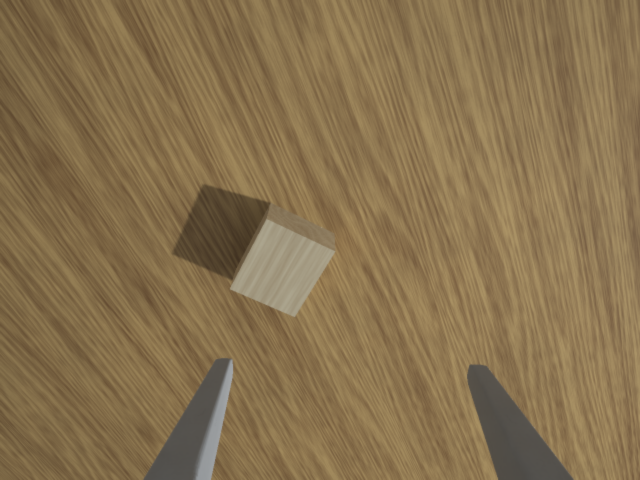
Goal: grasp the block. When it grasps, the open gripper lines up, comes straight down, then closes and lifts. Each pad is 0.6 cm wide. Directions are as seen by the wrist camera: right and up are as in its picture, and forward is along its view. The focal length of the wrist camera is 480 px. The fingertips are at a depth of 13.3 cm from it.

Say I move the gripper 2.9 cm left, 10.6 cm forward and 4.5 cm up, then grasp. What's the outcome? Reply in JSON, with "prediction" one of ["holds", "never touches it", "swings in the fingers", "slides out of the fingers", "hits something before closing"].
{"prediction": "slides out of the fingers"}
